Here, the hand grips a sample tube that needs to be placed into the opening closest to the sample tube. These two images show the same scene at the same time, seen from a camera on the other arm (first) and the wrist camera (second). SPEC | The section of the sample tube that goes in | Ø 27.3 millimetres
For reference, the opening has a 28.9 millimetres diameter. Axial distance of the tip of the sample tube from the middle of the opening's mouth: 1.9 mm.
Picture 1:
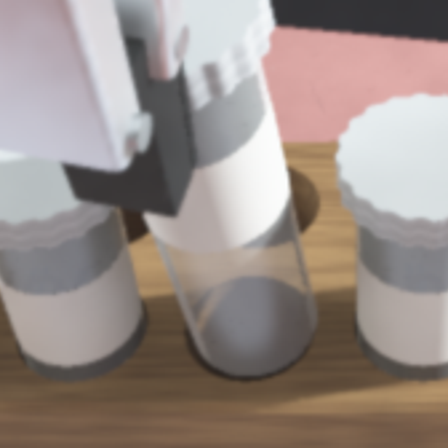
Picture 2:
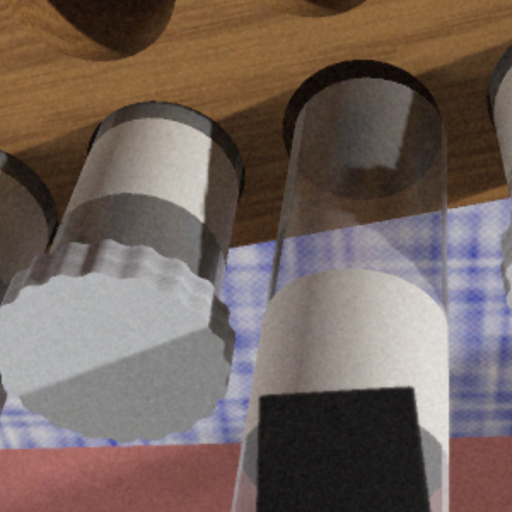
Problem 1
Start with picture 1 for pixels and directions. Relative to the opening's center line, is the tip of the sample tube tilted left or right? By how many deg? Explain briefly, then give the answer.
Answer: Tip at (255, 322)
50 mm back along its center line: (210, 176)
If it were straight, that would be at (235, 153)
The difference has a component of 27.6 px left
At about 5.44 px/mm, that's 27.6 / 5.44 = 5.1 mm
Its back end leans asin(5.1 / 50) = 6° that way, so its tip points right
Answer: 6° right
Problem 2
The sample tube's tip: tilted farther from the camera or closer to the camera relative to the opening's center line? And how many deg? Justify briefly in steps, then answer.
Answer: If it were straight, the sample tube would be seen about 39° from end-on
It's seen about 33° from end-on
Its back end leans 39 - 33 = 6° closer to the camera, so its tip points farther from the camera
Answer: 6° farther
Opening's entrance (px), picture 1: (250, 326)
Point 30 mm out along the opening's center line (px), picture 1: (238, 232)
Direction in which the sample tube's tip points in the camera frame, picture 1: [0.12, 0.65, 0.75]
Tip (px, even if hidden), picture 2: (370, 138)
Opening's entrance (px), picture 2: (362, 133)
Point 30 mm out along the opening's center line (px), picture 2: (362, 232)
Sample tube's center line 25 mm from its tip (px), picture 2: (362, 236)
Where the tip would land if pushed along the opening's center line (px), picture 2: (370, 133)
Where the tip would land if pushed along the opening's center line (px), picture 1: (256, 327)
